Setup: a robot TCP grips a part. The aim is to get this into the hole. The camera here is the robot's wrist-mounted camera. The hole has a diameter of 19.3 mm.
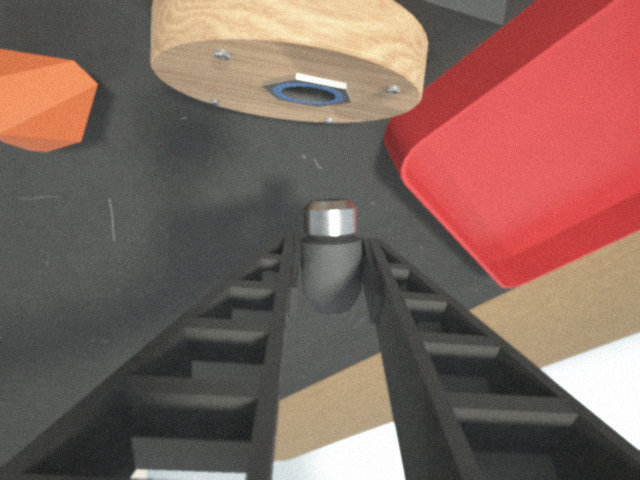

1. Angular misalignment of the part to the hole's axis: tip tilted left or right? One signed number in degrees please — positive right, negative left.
-7
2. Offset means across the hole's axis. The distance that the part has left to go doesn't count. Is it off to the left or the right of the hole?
right
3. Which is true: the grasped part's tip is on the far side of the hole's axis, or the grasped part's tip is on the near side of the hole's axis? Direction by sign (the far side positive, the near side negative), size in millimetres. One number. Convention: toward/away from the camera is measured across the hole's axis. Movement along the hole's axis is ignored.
-5
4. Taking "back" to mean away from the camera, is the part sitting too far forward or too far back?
too far forward
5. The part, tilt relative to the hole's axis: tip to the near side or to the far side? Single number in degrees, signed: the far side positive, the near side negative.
-3
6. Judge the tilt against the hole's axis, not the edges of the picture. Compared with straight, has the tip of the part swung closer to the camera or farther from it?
closer
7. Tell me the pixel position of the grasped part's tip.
(329, 199)
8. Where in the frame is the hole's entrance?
(308, 94)
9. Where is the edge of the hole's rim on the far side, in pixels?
(308, 101)
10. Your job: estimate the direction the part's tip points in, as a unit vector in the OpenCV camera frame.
[-0.03, -0.98, -0.18]
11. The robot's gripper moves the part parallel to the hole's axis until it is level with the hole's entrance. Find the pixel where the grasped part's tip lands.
(339, 93)
